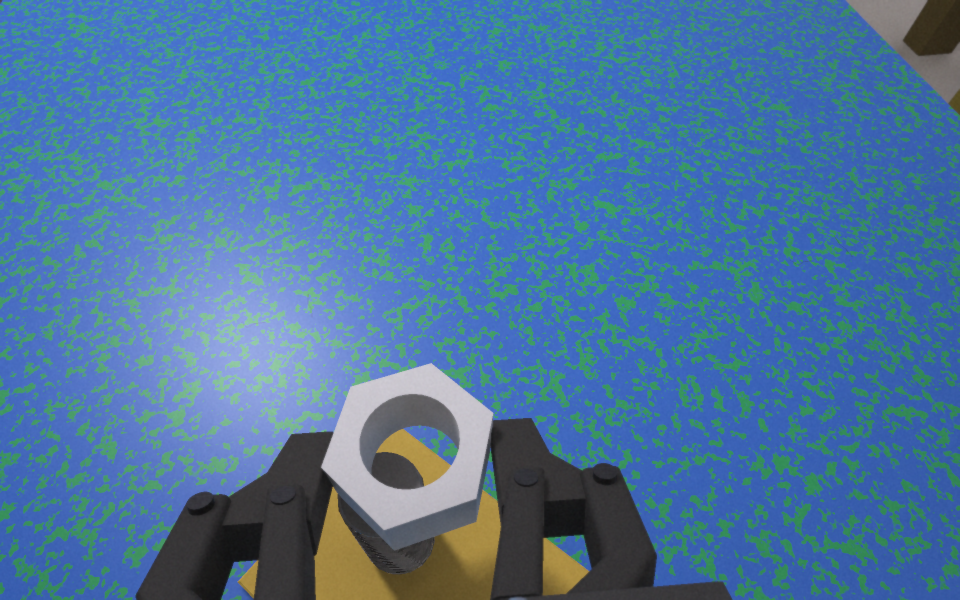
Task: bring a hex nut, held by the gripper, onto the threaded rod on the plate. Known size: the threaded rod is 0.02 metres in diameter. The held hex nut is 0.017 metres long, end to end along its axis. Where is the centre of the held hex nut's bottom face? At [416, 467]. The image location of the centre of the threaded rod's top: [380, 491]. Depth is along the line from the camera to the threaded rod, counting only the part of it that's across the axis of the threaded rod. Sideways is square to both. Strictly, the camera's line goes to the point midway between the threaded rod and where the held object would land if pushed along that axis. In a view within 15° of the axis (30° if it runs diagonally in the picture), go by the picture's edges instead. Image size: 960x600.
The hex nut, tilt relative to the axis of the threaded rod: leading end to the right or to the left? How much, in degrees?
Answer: 0.0°
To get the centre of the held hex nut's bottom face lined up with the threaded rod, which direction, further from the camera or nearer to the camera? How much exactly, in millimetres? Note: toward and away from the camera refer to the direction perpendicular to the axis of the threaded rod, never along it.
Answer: 2.1 mm nearer
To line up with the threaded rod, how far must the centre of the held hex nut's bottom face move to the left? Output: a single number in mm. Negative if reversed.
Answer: 9.3
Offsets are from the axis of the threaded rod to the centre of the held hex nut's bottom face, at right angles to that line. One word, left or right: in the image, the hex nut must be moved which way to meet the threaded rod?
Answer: left
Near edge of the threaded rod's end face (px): [392, 530]
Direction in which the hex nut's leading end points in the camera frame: [0.00, 0.58, 0.81]
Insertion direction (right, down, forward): [0.00, 0.58, 0.81]
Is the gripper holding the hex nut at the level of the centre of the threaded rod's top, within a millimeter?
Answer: Yes
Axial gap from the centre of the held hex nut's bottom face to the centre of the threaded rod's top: 0.2 mm
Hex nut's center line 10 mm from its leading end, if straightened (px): [412, 451]
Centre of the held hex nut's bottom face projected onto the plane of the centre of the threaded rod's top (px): [416, 468]
